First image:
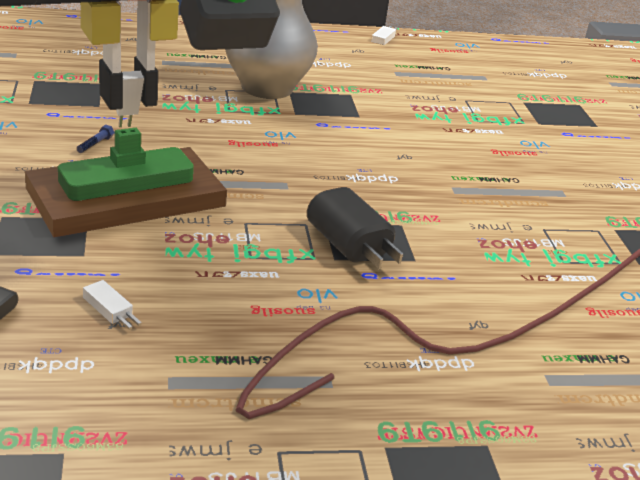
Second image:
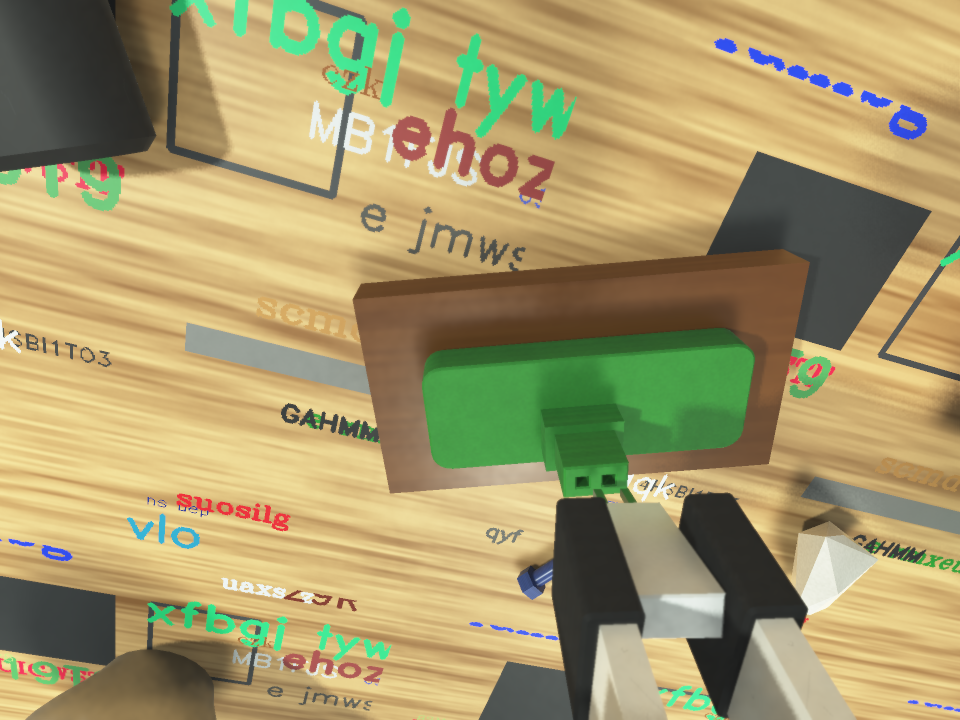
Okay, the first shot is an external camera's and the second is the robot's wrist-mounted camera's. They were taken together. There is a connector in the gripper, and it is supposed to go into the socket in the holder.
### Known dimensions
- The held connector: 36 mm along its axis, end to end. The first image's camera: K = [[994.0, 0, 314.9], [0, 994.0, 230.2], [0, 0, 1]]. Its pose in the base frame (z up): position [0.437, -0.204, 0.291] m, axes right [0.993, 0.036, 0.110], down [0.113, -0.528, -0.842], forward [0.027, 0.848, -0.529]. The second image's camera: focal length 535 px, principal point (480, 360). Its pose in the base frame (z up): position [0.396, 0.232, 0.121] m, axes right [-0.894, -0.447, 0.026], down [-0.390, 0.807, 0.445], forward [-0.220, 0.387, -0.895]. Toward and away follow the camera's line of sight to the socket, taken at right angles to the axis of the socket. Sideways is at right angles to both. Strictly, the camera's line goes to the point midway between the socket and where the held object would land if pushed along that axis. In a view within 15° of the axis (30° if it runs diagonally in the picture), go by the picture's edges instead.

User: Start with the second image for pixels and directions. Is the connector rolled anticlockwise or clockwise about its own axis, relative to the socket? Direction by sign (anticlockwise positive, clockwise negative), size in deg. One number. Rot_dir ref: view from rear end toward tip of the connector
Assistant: -3
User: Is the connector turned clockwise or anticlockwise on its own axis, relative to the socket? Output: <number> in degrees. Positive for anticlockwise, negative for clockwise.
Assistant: -3
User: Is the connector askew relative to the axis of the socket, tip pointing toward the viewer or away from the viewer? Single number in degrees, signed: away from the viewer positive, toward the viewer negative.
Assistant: 15
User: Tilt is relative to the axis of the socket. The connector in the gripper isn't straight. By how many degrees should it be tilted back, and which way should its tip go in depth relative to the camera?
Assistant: 15°, tip toward the camera
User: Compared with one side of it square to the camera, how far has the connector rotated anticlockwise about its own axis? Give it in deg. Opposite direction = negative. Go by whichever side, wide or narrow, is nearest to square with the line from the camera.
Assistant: -28
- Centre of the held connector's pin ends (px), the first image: (124, 126)
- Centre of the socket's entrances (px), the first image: (128, 131)
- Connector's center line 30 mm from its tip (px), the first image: (130, 83)
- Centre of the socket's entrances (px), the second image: (596, 481)
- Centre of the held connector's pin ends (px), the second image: (610, 492)
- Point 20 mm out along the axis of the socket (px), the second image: (623, 562)
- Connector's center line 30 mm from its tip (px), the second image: (663, 589)
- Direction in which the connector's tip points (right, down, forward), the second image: [0.00, -0.19, 0.98]
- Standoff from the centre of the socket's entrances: 3.3 mm
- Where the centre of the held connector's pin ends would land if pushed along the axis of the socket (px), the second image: (606, 481)
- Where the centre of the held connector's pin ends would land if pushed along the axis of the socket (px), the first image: (124, 131)
